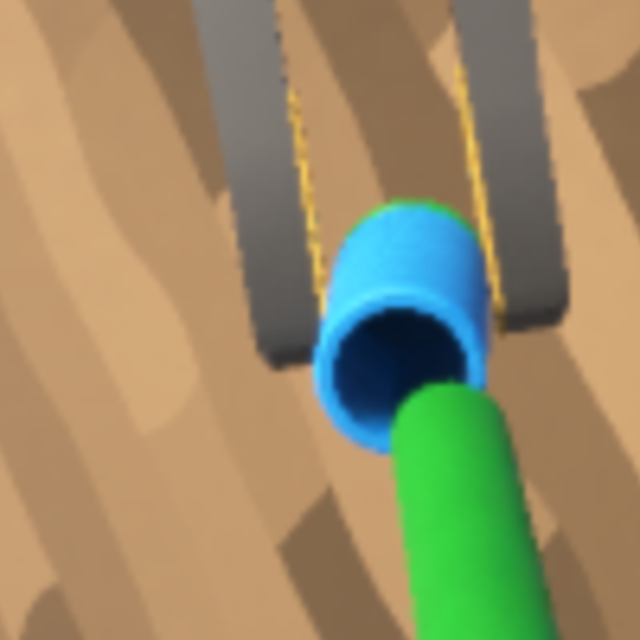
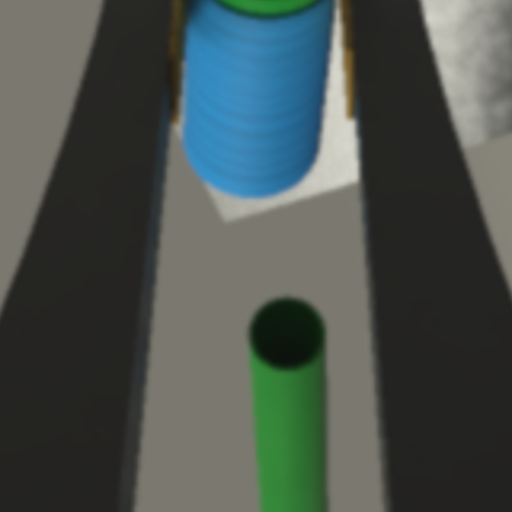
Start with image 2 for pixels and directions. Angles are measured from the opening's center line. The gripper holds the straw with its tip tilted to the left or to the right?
The tip is tilted to the left.
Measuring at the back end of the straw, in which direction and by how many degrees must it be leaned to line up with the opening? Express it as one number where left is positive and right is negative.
+4°
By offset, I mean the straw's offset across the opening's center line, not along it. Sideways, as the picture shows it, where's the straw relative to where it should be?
Too far right
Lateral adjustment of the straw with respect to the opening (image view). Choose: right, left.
Left
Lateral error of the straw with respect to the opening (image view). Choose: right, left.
Right
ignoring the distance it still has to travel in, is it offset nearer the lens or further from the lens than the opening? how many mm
nearer the lens, 3 mm
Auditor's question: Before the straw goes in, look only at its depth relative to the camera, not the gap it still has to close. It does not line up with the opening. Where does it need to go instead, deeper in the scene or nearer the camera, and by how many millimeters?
Deeper in the scene, 3 mm
